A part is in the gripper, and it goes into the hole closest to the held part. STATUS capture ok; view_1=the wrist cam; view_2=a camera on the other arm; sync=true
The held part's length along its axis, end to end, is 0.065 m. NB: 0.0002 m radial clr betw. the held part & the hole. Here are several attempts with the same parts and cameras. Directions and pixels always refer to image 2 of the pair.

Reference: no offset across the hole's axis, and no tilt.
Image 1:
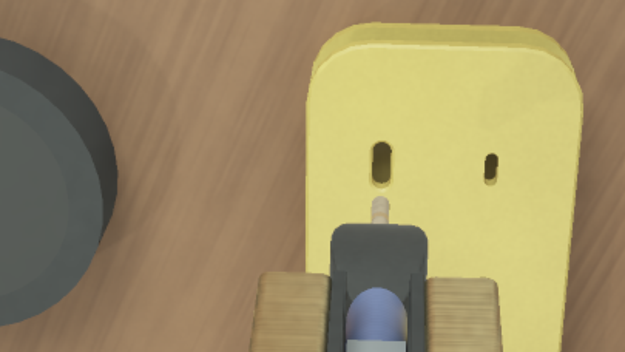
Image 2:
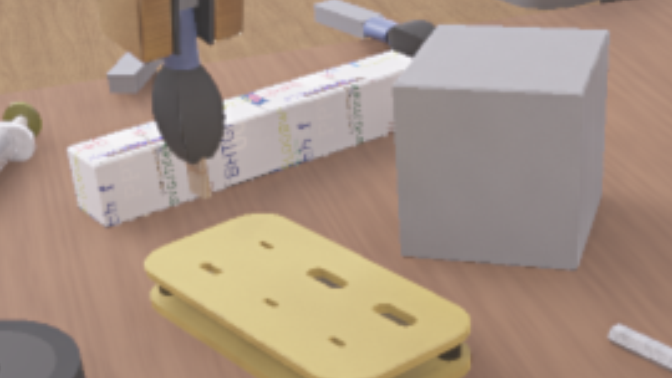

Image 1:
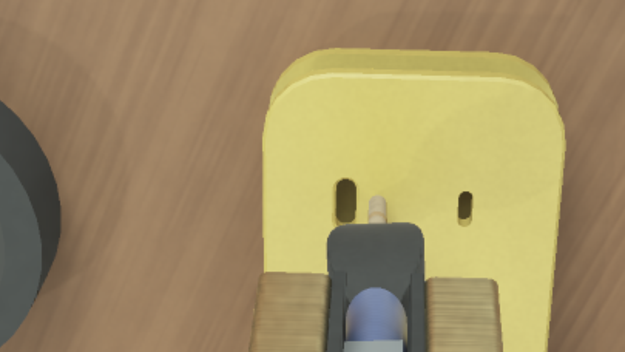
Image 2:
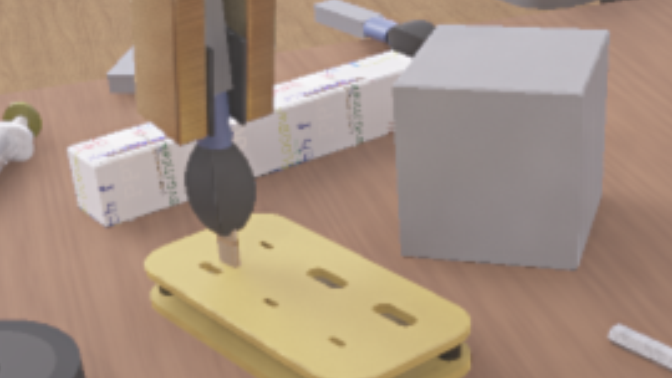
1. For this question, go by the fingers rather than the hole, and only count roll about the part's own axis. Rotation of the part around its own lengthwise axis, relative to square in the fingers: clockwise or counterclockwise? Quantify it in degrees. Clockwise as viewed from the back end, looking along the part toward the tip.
4° counterclockwise
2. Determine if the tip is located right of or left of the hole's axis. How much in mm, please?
4 mm right
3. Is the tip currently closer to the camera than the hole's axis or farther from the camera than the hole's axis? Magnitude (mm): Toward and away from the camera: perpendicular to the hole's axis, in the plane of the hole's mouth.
1 mm farther
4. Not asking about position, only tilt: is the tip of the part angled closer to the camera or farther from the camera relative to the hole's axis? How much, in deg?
0°
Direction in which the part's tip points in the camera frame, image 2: [0.05, 0.82, 0.57]

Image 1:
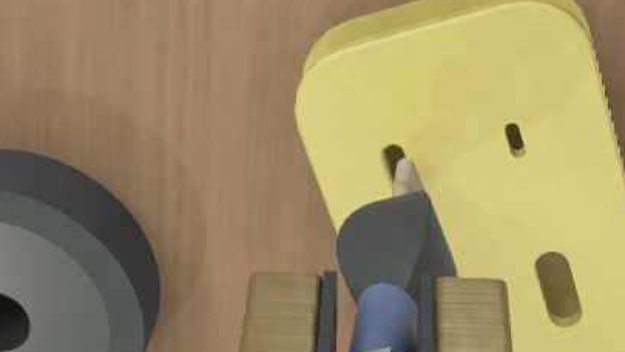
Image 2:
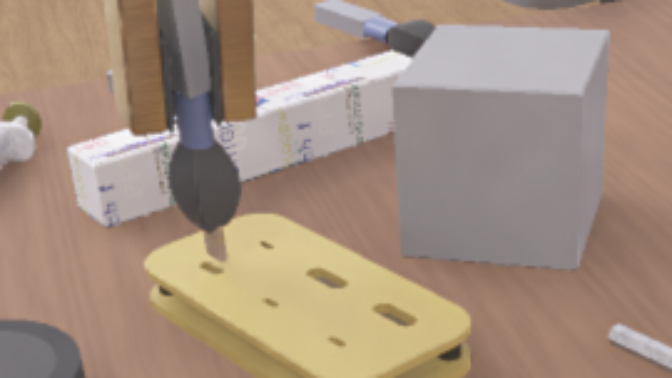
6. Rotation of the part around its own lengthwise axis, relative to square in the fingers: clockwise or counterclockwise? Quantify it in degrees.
21° counterclockwise
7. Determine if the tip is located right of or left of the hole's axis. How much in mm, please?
2 mm right
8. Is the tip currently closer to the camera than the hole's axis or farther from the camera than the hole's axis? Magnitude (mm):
0 mm
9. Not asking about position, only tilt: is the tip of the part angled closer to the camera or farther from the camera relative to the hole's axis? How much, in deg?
6° farther
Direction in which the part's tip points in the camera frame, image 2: [0.07, 0.76, 0.65]
